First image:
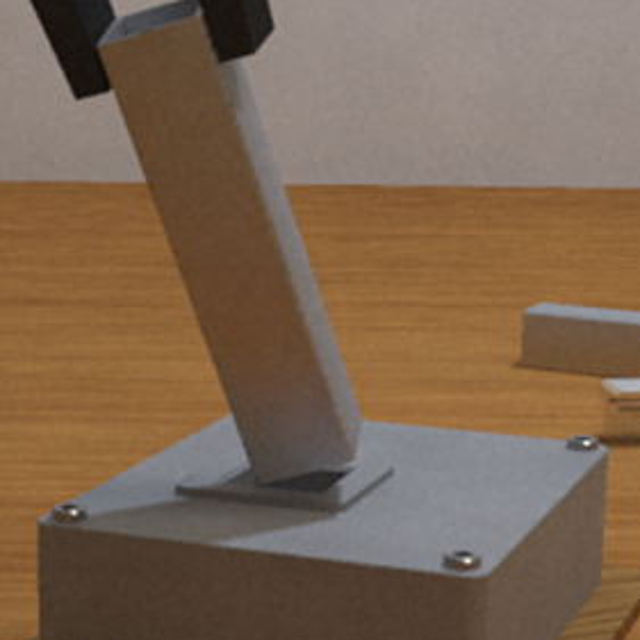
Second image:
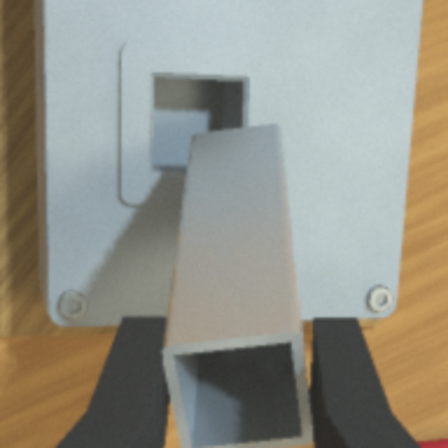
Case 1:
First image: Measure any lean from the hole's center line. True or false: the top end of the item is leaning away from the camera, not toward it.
False
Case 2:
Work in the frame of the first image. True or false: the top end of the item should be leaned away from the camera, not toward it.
True
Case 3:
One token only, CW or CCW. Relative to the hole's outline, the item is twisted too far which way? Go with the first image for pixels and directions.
CCW
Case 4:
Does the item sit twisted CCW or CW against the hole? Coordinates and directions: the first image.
It sits twisted 12° CCW.
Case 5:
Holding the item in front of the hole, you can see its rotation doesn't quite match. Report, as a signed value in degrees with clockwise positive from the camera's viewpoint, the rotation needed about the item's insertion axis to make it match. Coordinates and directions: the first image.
+12 degrees
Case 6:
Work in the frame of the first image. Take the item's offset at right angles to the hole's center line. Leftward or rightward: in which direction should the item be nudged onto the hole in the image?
Leftward
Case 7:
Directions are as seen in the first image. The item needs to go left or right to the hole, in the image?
Left
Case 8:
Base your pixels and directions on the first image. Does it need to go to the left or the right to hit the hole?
left
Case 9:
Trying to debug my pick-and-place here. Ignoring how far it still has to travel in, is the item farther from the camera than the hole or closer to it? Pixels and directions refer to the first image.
Closer
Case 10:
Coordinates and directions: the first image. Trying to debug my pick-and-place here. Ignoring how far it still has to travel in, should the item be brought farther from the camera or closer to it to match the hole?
Farther
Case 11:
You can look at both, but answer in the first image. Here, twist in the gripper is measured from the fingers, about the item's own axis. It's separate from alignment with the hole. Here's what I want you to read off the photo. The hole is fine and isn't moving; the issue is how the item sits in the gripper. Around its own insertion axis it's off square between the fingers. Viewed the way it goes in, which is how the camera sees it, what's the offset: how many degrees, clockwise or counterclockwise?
8 degrees counterclockwise
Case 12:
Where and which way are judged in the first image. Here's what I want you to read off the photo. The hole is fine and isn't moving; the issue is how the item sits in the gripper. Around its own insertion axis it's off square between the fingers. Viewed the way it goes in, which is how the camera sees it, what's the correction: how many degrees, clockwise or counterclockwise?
8 degrees clockwise
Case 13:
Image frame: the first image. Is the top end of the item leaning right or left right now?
Left
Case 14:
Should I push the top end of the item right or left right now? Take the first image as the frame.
Right
